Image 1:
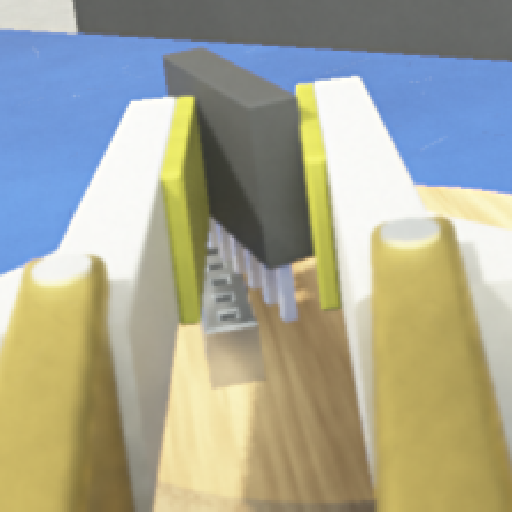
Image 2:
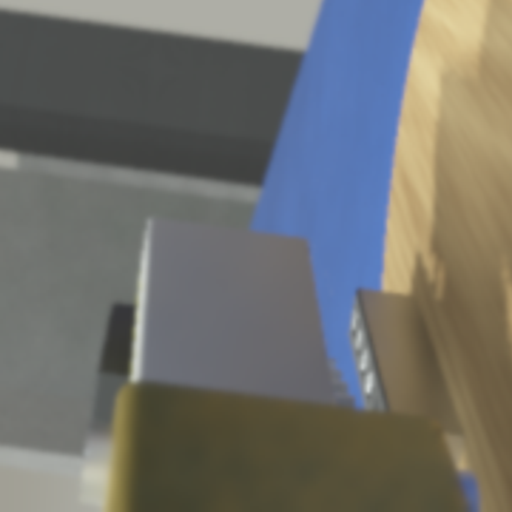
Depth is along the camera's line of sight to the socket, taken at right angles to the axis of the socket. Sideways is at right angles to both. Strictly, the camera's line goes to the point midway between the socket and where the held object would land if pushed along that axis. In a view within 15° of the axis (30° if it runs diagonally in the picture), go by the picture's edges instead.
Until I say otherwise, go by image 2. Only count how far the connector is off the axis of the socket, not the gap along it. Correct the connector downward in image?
No
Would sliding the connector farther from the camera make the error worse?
No
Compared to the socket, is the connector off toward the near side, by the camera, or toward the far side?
Toward the near side, 12 mm.
